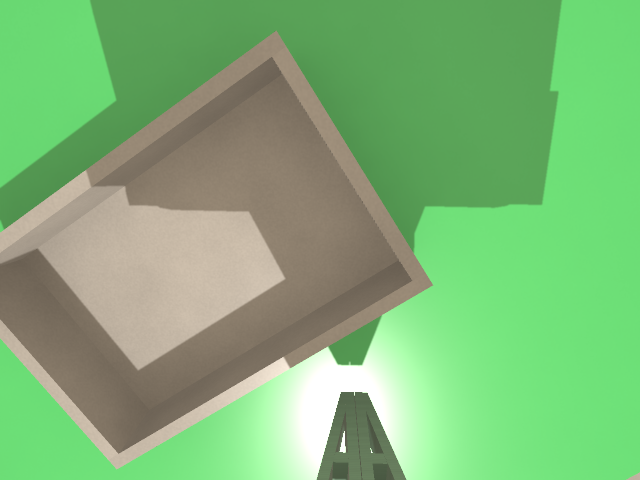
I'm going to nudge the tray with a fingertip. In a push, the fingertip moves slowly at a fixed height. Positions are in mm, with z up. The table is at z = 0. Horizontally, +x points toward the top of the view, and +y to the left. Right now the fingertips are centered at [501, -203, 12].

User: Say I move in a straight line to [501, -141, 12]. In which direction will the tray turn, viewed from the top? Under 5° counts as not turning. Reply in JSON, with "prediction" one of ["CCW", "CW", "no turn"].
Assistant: {"prediction": "CW"}

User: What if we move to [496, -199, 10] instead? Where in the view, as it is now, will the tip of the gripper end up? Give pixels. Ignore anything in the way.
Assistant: [338, 408]

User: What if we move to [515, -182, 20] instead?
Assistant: [283, 375]
